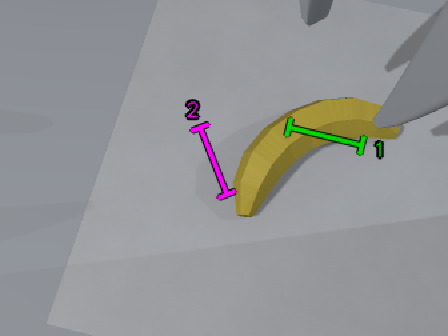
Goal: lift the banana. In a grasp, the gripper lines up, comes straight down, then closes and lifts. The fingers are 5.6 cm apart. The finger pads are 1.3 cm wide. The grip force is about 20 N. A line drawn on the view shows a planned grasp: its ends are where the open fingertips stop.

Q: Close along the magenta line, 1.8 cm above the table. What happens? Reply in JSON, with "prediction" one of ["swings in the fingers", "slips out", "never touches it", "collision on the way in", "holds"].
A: {"prediction": "never touches it"}
